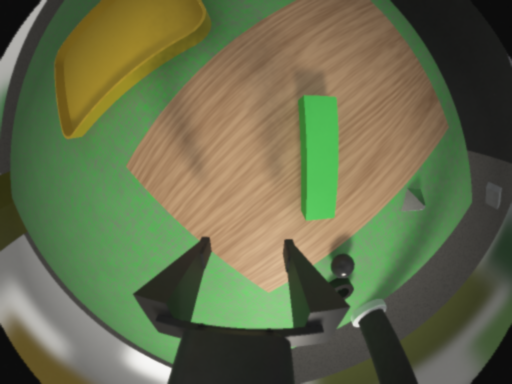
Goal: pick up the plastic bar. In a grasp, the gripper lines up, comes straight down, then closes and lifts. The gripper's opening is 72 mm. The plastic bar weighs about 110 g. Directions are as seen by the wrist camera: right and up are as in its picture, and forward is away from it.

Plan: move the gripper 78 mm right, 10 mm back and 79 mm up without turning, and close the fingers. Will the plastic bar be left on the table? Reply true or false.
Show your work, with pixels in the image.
Open fingertips: (292, 162) and (359, 167)
Their height above the table: 36 mm
Way in: clear.
Between the pads: nothing. They close 9 mm short of it.
Answer: true

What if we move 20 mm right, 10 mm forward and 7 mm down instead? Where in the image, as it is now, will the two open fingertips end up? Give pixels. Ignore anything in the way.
(232, 249) and (300, 249)

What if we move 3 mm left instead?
(208, 244) and (280, 247)

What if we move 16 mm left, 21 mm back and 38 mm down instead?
(192, 285) and (267, 290)

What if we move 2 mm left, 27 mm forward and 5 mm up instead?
(214, 233) and (278, 235)
